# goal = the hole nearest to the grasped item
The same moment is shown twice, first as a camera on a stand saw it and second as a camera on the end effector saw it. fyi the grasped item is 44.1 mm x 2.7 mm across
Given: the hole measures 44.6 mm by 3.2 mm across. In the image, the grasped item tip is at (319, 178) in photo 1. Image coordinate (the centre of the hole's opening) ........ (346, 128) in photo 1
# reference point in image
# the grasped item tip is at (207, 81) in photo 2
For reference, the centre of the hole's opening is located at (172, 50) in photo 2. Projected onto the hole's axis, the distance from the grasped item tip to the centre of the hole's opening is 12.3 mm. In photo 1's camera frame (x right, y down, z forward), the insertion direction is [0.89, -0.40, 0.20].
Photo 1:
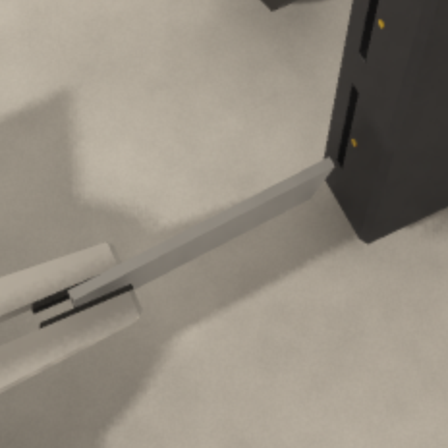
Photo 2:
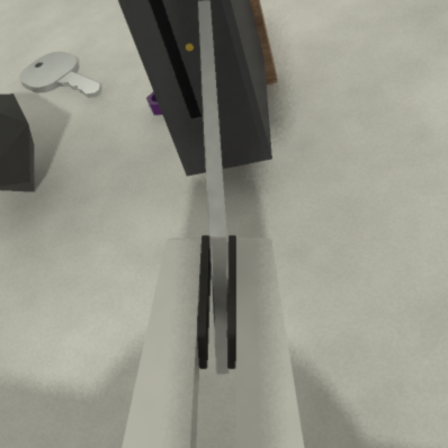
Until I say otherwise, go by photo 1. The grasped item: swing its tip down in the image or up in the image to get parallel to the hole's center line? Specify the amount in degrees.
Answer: Down, 3°

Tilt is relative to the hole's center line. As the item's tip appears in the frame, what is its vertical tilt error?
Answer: Tip tilted up

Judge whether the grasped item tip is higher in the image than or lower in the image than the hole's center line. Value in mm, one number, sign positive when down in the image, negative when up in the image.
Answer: 9.2

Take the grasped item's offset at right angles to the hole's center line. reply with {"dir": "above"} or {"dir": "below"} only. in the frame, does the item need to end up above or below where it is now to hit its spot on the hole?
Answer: {"dir": "above"}

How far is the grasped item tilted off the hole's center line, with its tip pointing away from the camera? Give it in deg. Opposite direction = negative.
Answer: -2

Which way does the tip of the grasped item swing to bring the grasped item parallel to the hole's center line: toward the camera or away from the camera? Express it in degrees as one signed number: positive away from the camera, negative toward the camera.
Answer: 2

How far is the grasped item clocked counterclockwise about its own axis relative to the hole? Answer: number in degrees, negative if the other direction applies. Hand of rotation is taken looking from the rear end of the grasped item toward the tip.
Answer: -14

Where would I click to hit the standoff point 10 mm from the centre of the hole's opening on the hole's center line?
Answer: (313, 143)

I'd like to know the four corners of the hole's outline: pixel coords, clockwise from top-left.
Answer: (352, 82), (358, 92), (341, 169), (336, 160)

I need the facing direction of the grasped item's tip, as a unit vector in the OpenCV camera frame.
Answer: [0.88, -0.45, 0.16]

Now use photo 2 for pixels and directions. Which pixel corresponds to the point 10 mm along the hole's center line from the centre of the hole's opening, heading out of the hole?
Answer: (171, 71)

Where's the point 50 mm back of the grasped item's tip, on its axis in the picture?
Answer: (215, 227)

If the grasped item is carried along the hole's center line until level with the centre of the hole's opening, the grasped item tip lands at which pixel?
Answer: (207, 54)

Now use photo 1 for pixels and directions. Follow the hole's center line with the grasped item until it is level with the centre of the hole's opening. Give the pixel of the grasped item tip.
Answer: (360, 160)

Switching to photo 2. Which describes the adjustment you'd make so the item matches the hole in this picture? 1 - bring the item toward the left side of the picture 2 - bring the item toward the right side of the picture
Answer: 1

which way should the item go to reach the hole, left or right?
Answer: left
